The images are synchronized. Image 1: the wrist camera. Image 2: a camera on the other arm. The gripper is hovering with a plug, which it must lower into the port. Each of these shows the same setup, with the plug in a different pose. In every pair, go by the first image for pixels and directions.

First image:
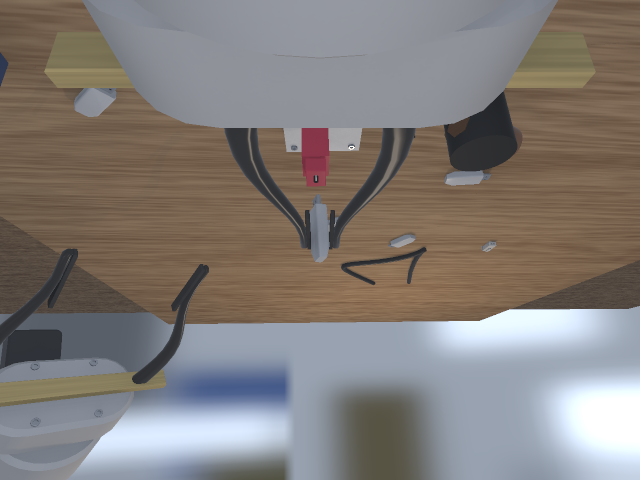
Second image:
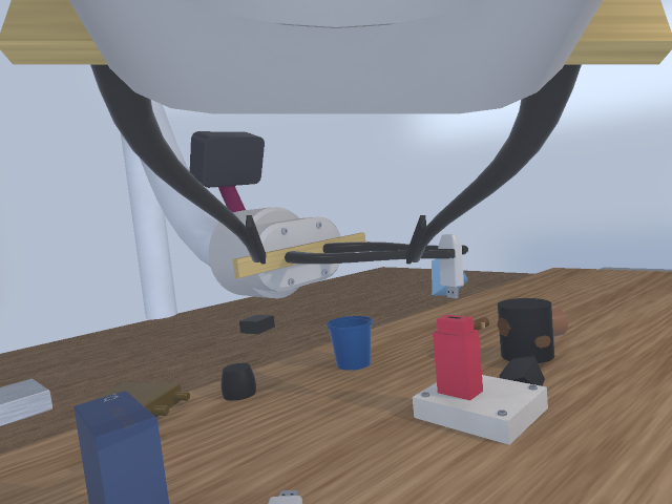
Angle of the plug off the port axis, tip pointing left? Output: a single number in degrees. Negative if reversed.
2
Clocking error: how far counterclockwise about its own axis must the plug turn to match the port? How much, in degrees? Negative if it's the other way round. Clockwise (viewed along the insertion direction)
19
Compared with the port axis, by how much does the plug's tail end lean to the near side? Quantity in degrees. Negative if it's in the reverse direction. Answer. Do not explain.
0

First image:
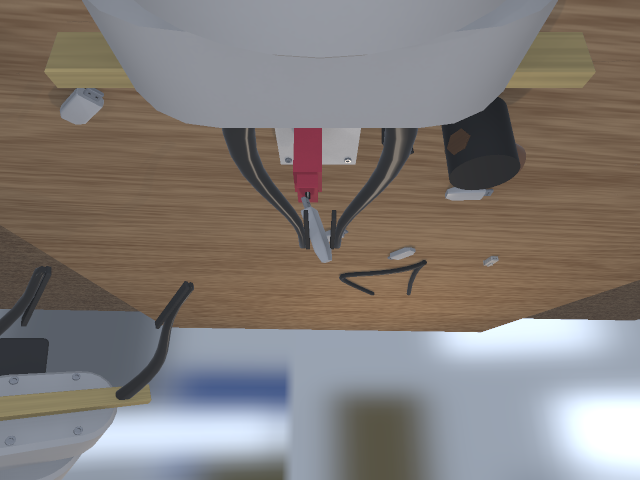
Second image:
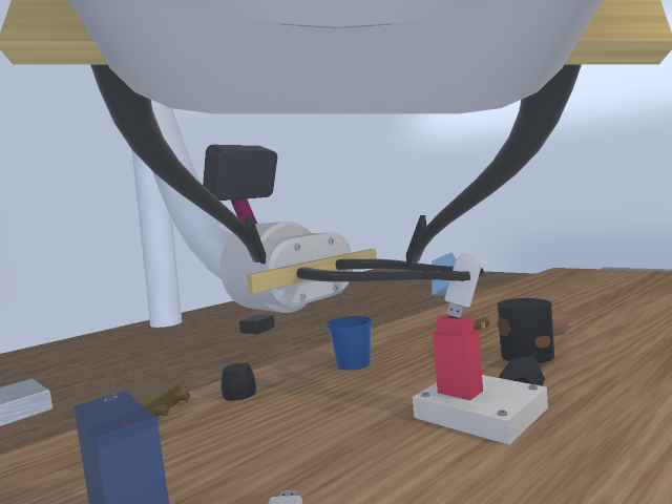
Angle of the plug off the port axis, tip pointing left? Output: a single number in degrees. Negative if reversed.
20
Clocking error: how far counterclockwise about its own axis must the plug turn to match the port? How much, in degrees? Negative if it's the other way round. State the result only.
-18
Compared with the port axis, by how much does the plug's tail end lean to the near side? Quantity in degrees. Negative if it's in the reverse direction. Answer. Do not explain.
-11
